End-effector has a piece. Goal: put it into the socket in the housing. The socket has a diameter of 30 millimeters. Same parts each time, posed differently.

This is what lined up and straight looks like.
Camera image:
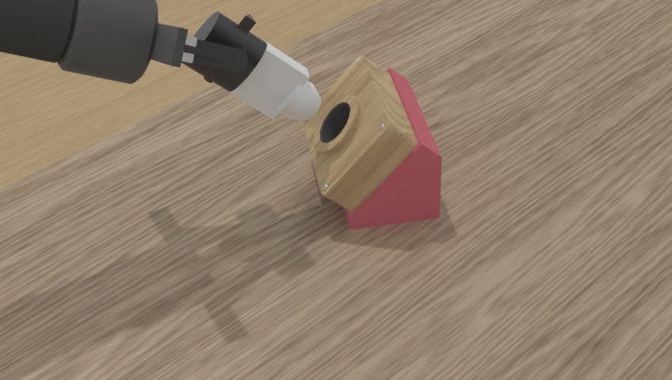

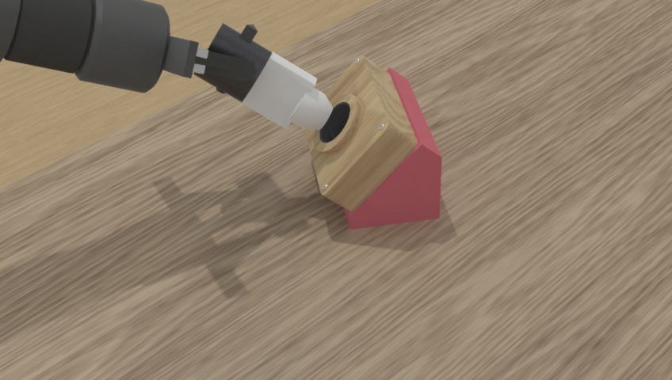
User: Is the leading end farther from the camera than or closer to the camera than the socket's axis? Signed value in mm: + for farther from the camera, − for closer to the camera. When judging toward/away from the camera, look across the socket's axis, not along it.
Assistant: 5.9
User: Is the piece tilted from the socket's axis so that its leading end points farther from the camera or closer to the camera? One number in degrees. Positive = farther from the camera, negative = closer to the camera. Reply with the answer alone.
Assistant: -18
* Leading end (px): [325, 118]
